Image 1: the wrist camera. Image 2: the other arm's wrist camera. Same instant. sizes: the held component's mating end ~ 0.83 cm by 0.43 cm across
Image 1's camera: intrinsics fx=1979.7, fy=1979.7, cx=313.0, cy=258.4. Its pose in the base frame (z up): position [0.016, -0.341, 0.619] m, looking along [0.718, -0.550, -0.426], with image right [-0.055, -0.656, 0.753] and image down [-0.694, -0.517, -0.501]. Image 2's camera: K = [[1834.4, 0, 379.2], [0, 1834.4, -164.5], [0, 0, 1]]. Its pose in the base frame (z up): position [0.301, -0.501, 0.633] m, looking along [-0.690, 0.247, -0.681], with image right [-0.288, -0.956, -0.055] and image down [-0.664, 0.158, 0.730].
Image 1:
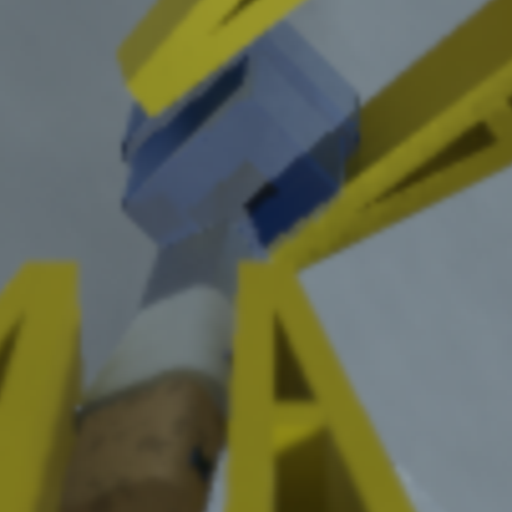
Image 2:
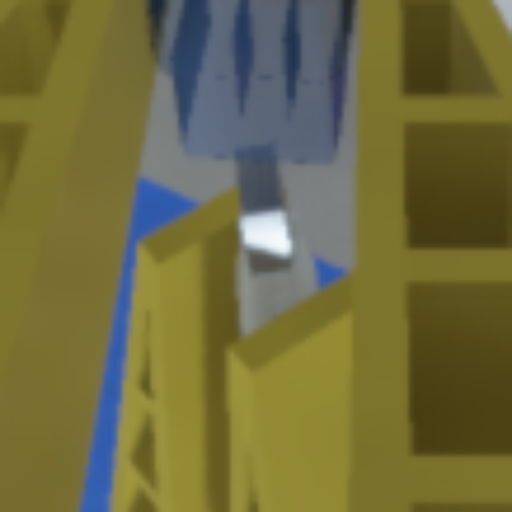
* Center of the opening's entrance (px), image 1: [231, 202]
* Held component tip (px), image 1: [207, 249]
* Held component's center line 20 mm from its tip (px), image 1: [169, 375]
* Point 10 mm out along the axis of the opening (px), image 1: [224, 248]
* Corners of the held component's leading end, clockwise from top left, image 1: [161, 248], [231, 218], [253, 250], [183, 280]
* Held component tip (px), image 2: [258, 178]
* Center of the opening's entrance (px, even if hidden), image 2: [271, 89]
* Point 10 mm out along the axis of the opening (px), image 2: [277, 156]
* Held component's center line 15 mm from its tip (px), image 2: [270, 252]
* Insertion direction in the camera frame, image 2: [-0.02, -0.76, -0.64]
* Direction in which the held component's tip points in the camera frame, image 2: [-0.04, -0.68, -0.74]
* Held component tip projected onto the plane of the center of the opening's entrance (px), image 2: [249, 89]
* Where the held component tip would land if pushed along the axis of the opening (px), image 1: [217, 186]
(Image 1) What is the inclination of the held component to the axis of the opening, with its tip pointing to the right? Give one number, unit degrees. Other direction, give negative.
+4
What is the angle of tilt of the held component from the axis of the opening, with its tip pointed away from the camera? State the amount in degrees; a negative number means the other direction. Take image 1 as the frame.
-6
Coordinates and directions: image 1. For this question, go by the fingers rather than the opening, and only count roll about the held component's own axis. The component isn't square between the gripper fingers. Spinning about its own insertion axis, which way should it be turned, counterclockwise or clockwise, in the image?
clockwise
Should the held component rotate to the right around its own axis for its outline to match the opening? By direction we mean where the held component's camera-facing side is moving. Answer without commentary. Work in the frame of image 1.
No
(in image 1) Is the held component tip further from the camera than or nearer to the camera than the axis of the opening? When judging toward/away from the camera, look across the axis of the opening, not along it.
Nearer
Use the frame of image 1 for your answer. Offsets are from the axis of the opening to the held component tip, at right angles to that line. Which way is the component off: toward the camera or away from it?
Toward the camera, 1.5 mm.
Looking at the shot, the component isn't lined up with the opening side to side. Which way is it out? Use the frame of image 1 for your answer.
Left
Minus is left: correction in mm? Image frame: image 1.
1.6 mm
